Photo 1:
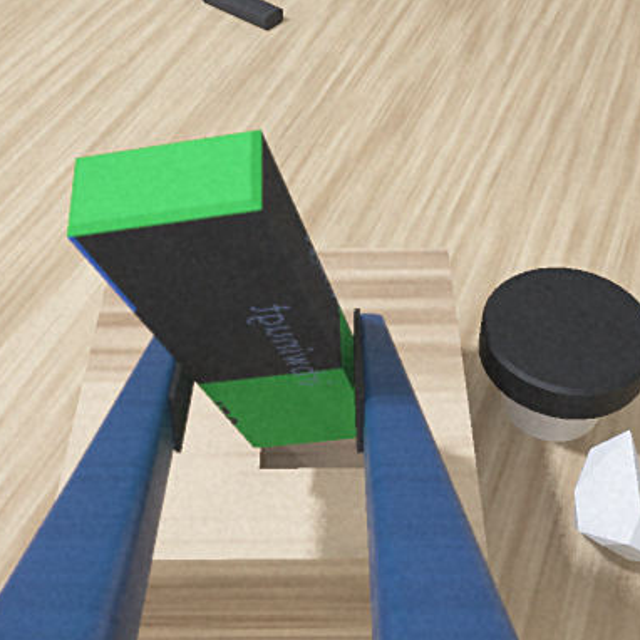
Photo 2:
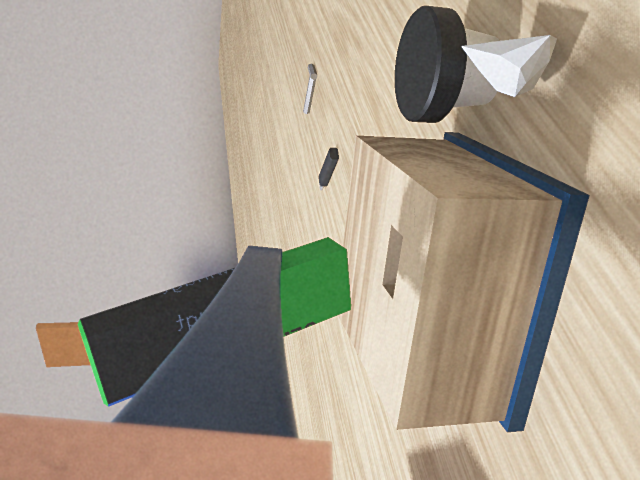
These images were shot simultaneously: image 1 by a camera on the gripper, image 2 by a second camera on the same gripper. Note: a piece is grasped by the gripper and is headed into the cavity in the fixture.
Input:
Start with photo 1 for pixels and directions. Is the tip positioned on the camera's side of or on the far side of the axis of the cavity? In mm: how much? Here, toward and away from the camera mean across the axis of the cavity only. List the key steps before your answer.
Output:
Photo 1: tip at (314, 415), cavity at (317, 444)
Photo 2: tip at (341, 272), cavity at (392, 262)
Let g be the gap along the axis, d the offset away from photo 1's camera, and s the offset to the right in photo 1
s ≈ -0.3 mm
In photo 1 it looks 4.7 mm out along the axis: 0.57 g + 0.82 d = 4.7
In photo 2 it looks 14.8 mm out along the axis: 0.93 g + 0.34 d - 0.14 s = 14.8
Solving: g = 18.5 mm, d = -7.1 mm
So: Camera's side, 7.1 mm
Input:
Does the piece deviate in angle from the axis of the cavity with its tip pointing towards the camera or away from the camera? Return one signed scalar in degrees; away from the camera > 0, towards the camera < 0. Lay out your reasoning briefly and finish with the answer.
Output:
Tip at (314, 415)
50 mm back along its center line: (226, 278)
If it were straight, that would be at (306, 183)
The difference has a component of 74.1 px towards the camera
At about 5.33 px/mm, that's 74.1 / 5.33 = 13.9 mm
Its tail end leans asin(13.9 / 50) = 16° that way, so its tip points away from the camera
So: 16
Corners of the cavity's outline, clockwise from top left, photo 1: (261, 421), (374, 420), (376, 468), (259, 468)
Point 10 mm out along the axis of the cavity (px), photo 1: (316, 411)
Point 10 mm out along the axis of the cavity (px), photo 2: (361, 262)
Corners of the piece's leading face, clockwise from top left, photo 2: (332, 239), (347, 249), (351, 305), (337, 294)
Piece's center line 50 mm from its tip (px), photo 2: (178, 332)
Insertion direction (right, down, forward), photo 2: [0.97, 0.00, 0.24]
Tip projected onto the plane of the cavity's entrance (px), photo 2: (400, 272)
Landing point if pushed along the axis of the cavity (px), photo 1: (317, 477)
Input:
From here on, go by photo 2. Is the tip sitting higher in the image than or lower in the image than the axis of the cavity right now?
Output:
Lower
